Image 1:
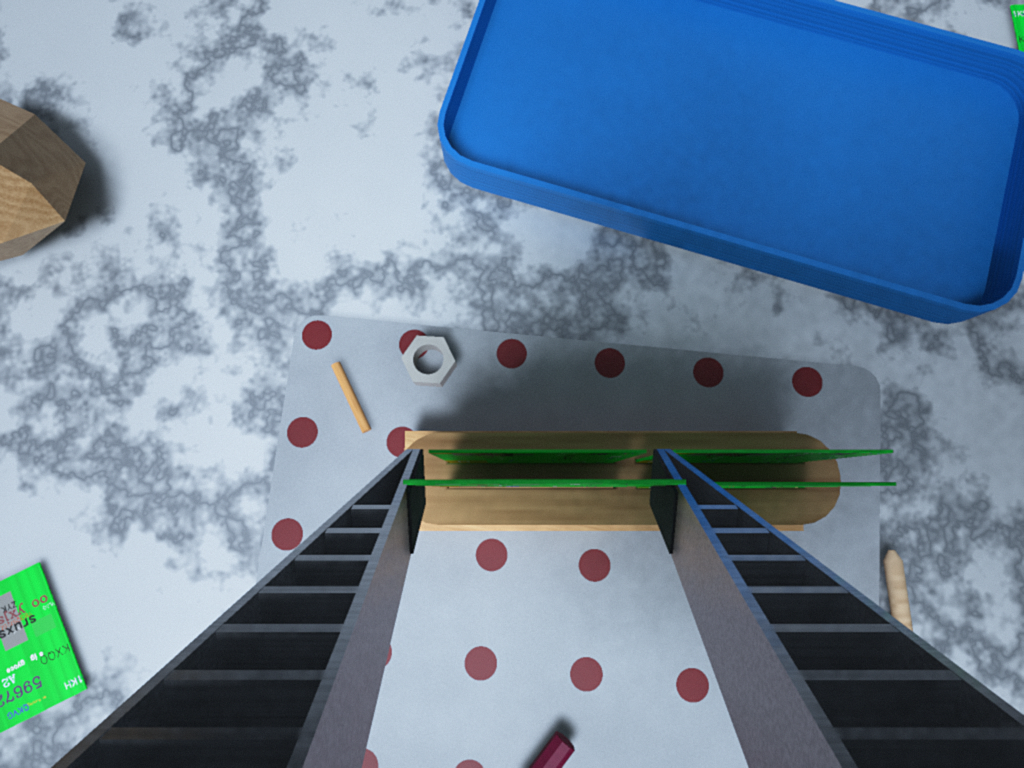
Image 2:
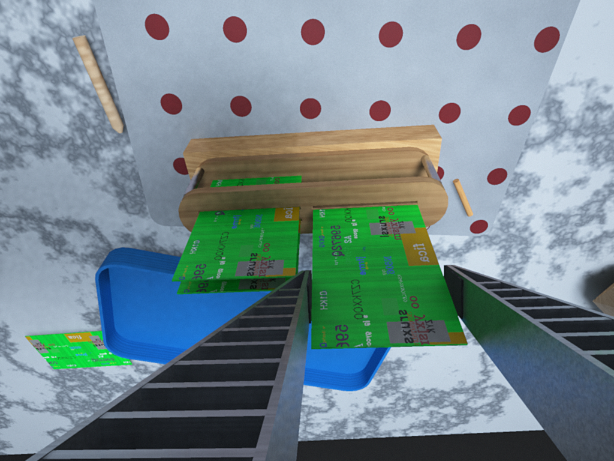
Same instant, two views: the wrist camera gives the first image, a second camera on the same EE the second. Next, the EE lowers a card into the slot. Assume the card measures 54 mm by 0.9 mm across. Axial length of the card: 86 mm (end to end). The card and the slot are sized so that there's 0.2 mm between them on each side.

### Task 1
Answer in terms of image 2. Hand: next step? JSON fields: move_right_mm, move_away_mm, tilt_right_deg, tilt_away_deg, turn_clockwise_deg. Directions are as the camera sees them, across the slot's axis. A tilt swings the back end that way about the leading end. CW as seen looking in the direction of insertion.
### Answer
{"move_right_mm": -0.1, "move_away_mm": 0.0, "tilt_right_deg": 0, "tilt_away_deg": 0, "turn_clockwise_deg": 0}
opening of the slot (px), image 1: (531, 485)
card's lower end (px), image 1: (531, 485)
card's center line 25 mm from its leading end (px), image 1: (534, 485)
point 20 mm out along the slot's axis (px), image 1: (533, 485)
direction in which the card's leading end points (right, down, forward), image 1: [0.00, 0.16, 0.99]
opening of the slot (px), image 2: (364, 205)
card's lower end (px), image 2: (364, 207)
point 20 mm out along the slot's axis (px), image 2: (368, 228)
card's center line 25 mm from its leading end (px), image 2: (370, 237)
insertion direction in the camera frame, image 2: [0.02, -0.61, 0.79]
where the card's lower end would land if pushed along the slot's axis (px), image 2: (364, 205)
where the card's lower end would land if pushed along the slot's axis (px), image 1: (531, 485)
